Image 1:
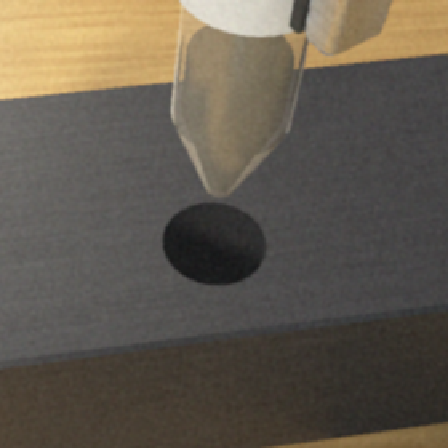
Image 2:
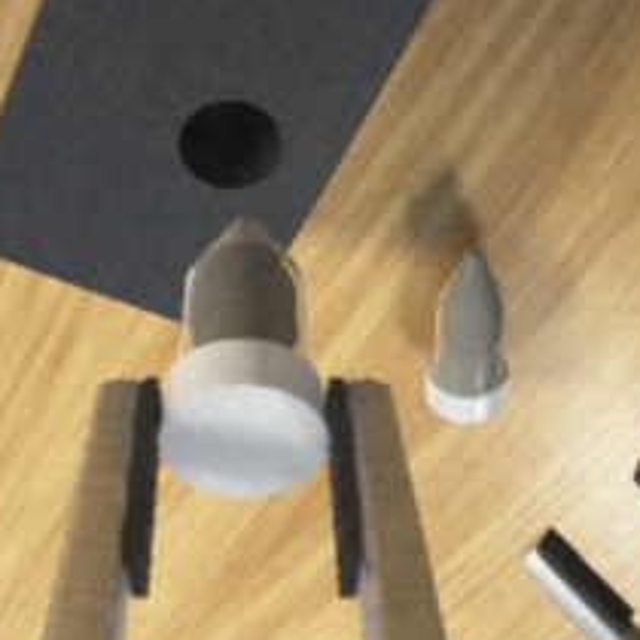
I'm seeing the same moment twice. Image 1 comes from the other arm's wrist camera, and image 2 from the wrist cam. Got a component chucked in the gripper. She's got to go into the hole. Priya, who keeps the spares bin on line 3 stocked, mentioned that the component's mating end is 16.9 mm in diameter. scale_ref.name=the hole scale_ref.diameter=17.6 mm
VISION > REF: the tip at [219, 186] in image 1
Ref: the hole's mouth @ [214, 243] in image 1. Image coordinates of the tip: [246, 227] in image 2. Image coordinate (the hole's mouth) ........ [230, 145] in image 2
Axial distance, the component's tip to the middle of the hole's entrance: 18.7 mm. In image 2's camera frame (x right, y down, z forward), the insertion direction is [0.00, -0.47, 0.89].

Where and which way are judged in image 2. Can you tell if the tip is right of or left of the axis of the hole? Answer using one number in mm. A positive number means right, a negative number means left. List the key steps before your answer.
Tip at [246, 227], hole at [230, 145]
Gap along the axis ≈ 18.7 mm
Pushed straight in, it lands at [246, 163]
Its miss has a component of 15.8 px right
Scale that way ≈ 5.92 px/mm
Offset = 15.8 / 5.92 = 2.7 mm
Answer: 2.7
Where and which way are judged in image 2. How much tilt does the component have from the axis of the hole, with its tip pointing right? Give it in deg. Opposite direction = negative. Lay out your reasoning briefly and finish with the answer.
Tip at [246, 227]
30 mm back along its center line: [244, 360]
If it were straight, that would be at [247, 360]
The difference has a component of 2.3 px left
At about 7.69 px/mm, that's 2.3 / 7.69 = 0.3 mm
Its rear end leans asin(0.3 / 30) = 1° that way, so its tip points right
Answer: 1
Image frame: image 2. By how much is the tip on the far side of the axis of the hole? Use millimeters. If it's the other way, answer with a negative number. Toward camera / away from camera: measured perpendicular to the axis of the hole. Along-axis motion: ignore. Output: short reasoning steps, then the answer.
Image 2: tip at [246, 227], hole at [230, 145]
Image 1: tip at [219, 186], hole at [214, 243]
Let g be the gap along the axis, d the offset away from image 2's camera, and s the offset to the right in image 2
s ≈ 2.7 mm
In image 2 it looks 12.6 mm out along the axis: 0.51 g + 0.86 d - 0.01 s = 12.6
In image 1 it looks 8.4 mm out along the axis: 0.63 g - 0.54 d - 0.56 s = 8.4
Solving: g = 18.8 mm, d = 3.5 mm
Answer: 3.5
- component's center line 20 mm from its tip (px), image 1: [235, 85]
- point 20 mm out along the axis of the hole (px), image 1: [229, 159]
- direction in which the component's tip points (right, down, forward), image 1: [-0.03, 0.47, 0.88]
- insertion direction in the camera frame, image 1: [-0.03, 0.46, 0.89]
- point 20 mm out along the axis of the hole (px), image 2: [229, 213]
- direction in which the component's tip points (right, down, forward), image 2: [0.01, -0.47, 0.89]
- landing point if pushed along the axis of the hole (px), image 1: [206, 263]
